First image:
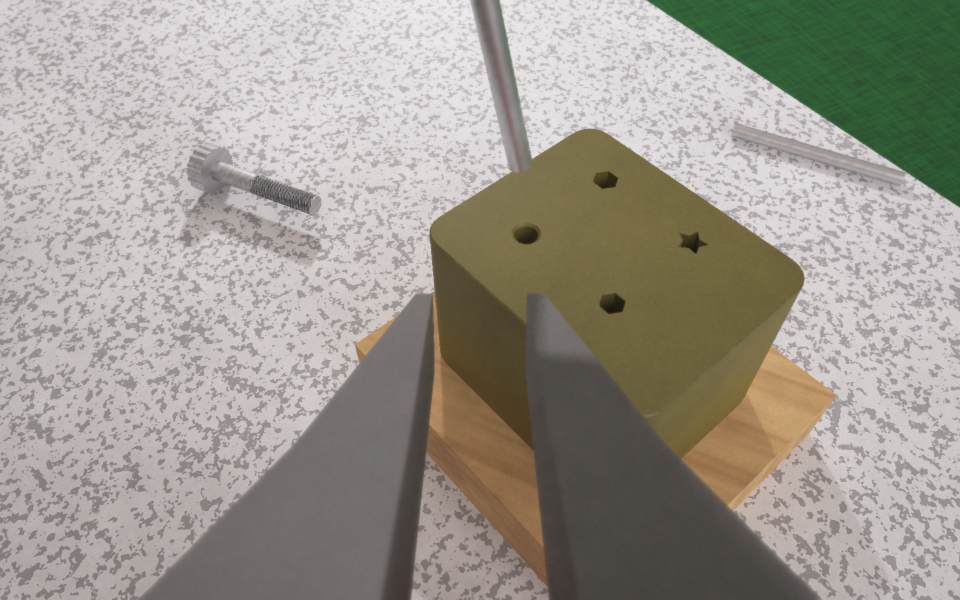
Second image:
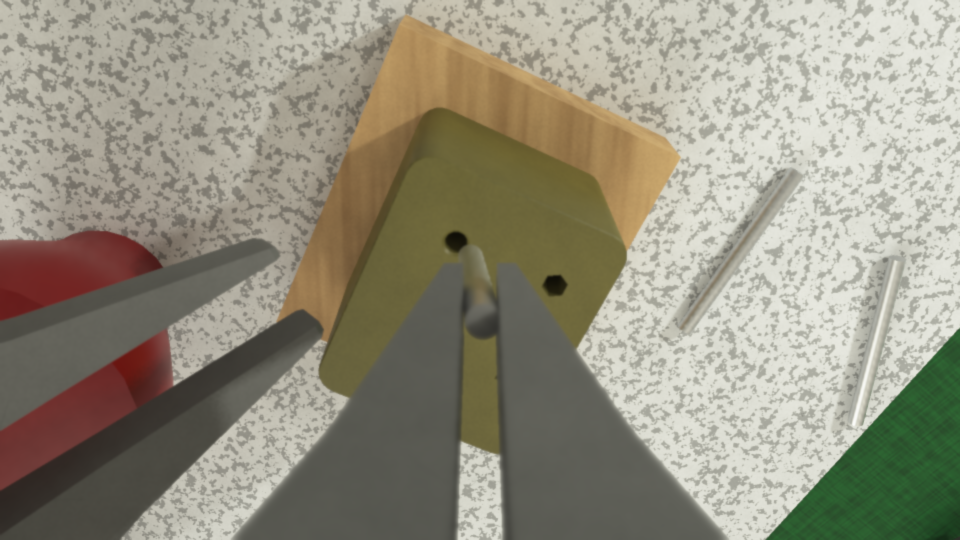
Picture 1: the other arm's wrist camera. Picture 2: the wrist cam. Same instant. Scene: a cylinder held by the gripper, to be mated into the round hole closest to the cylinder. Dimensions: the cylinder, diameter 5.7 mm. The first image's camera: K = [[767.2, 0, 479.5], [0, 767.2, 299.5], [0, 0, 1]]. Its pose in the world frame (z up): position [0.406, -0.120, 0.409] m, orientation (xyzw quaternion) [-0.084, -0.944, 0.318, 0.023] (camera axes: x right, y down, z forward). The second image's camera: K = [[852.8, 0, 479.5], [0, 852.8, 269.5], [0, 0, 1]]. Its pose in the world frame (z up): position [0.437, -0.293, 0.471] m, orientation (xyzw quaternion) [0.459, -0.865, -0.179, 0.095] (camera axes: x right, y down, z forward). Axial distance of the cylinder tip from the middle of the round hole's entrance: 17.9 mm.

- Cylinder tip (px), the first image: [520, 165]
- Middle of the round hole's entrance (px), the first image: [526, 233]
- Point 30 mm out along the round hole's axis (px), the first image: [531, 139]
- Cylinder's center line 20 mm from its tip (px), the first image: [504, 88]
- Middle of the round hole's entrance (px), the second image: [456, 243]
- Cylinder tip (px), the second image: [470, 256]
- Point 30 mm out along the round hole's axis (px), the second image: [452, 292]
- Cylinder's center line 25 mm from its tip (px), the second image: [474, 274]
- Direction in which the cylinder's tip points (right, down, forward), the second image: [-0.04, -0.16, 0.99]
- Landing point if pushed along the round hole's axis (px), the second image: [471, 229]
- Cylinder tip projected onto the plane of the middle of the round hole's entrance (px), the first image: [518, 218]

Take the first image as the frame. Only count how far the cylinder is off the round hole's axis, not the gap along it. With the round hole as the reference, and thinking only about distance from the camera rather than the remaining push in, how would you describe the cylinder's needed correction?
Closer to the camera

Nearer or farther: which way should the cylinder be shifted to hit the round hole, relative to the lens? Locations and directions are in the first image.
Nearer

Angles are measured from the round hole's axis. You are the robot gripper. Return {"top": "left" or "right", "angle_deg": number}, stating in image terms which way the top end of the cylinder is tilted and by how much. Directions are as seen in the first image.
{"top": "left", "angle_deg": 12.3}

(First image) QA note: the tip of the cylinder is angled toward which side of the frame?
Right

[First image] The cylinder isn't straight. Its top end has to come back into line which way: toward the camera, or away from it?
toward

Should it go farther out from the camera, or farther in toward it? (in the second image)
Farther out from the camera, 4 mm.

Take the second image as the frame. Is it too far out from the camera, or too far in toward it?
Too far in toward the camera, 4 mm.
